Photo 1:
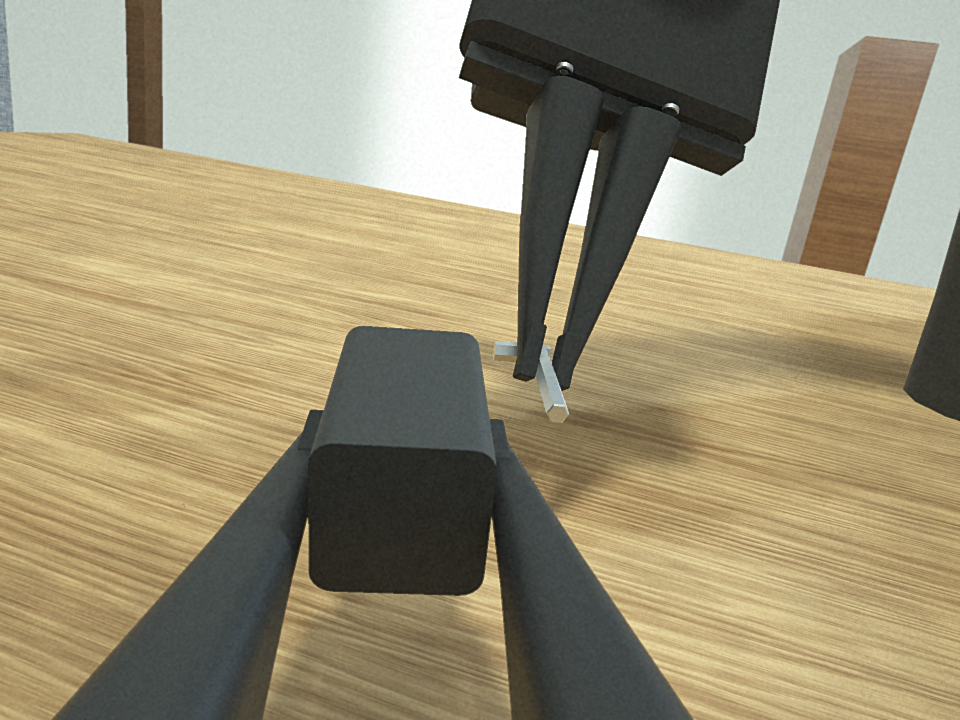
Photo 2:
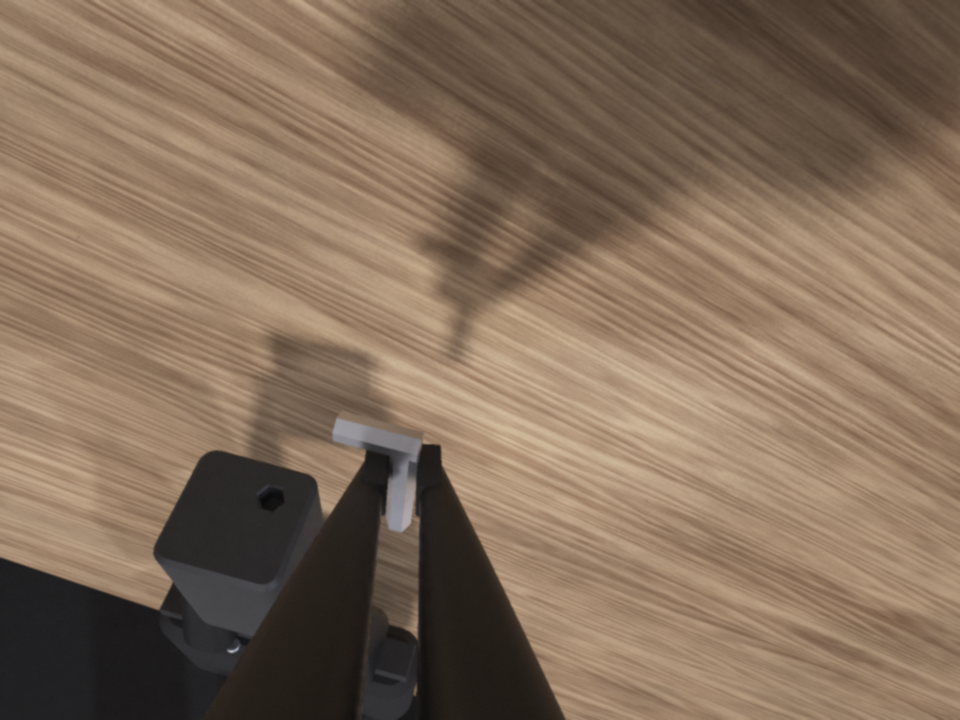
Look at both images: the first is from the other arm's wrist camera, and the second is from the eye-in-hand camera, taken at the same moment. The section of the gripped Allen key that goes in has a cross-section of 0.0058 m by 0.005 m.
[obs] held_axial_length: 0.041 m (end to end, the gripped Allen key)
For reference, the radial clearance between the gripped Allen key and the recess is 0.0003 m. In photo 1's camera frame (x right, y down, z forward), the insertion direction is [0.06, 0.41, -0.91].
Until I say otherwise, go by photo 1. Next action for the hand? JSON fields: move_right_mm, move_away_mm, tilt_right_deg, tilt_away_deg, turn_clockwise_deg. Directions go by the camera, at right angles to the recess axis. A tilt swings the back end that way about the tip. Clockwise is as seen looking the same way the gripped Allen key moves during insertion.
{"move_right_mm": -29.5, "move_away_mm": -8.7, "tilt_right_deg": -1, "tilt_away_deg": -1, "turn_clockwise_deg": 1}
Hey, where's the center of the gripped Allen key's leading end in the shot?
[558, 414]
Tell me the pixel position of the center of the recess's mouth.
[432, 410]
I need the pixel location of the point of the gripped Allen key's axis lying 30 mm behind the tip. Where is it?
[542, 364]
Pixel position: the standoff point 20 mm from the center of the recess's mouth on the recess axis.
[432, 374]
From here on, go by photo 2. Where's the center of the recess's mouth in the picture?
[271, 498]
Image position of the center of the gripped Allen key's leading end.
[398, 521]
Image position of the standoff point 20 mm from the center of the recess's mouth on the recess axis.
[259, 460]
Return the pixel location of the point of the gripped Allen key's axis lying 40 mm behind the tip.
[405, 437]
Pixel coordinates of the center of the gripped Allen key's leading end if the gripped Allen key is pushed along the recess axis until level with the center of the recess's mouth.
[397, 527]
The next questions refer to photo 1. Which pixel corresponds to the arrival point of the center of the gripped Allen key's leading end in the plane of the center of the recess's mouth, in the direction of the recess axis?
[560, 422]
